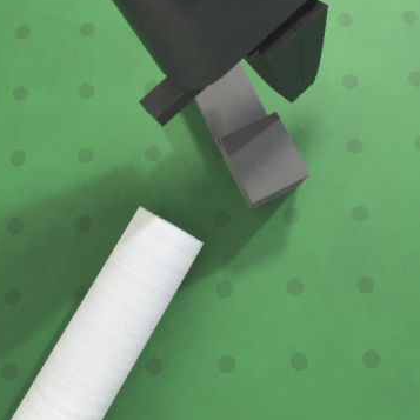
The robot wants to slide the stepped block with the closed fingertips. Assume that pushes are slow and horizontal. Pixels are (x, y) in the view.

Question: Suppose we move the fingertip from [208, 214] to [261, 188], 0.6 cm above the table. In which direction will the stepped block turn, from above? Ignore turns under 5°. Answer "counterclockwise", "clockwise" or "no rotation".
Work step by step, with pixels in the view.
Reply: In the view, it goes mostly right.
The center of mass is at [249, 141]. Projected to the push's height, it's at [248, 145].
The push's line passes below the center of mass.
Pushing right, below the center of mass, turns it counterclockwise.
Answer: counterclockwise
